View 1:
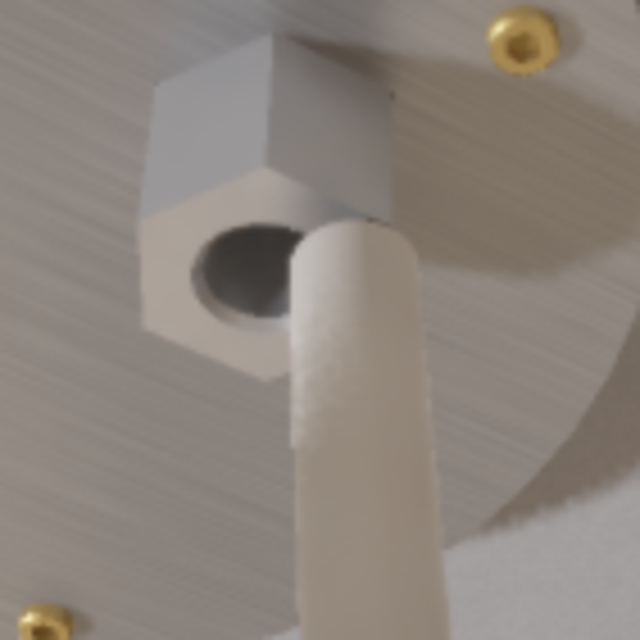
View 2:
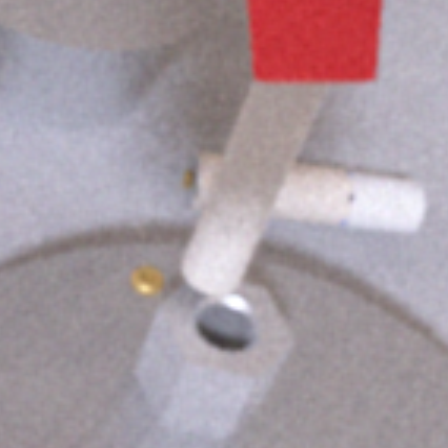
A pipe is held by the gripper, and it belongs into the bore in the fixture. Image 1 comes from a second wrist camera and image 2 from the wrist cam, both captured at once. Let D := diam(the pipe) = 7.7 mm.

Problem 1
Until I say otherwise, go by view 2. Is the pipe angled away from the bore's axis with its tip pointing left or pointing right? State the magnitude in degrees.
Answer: right, 1°
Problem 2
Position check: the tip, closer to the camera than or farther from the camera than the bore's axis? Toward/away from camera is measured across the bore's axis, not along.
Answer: farther
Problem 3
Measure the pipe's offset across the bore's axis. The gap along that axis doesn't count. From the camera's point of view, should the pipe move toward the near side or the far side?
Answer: Toward the near side.
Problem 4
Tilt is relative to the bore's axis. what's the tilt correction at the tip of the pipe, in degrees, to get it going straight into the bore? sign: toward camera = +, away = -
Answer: -2°
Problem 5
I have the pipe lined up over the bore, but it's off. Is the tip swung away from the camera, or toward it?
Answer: Toward the camera.
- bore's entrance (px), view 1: (265, 279)
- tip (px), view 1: (354, 269)
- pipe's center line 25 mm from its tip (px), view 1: (372, 591)
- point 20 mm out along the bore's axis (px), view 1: (254, 522)
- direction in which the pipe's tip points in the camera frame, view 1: [-0.10, -0.64, 0.76]
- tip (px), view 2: (211, 272)
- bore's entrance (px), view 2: (227, 323)
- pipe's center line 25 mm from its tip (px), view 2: (273, 123)
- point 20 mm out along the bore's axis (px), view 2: (278, 215)
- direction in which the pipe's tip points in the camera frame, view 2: [-0.34, 0.56, 0.75]
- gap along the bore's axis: 2.6 mm
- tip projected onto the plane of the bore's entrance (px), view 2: (205, 285)
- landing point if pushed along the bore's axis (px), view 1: (354, 240)
